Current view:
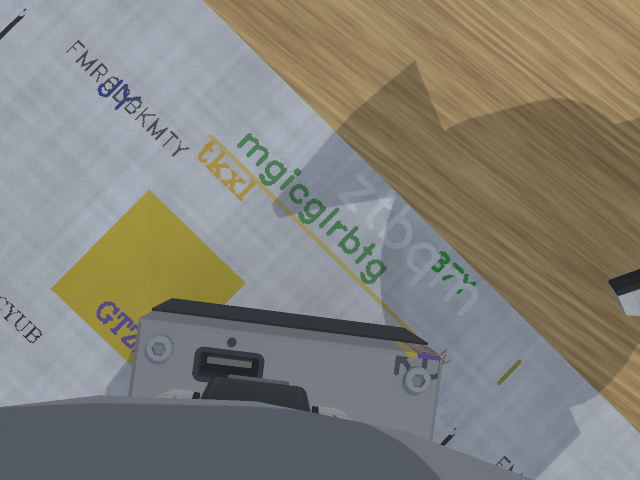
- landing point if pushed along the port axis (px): x=259, y=376
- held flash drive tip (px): x=257, y=389
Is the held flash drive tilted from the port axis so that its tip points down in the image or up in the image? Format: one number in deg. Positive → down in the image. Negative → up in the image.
0.0
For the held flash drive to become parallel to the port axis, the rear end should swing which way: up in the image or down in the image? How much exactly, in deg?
0.0°
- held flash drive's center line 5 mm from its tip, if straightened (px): x=256, y=395
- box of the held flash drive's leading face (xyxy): [225, 374, 289, 404]
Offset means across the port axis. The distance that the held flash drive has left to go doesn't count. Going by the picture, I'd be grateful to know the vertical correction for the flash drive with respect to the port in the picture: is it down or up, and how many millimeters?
Up, 2.0 mm
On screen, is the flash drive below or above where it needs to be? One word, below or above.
below
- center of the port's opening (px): x=228, y=367
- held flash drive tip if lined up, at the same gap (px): x=223, y=379
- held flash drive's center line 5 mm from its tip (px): x=256, y=395
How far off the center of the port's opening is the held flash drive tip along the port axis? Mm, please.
Hard to tell when looking along the axis: about 4 to 19 mm. A side view would help.
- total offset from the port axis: 6.9 mm
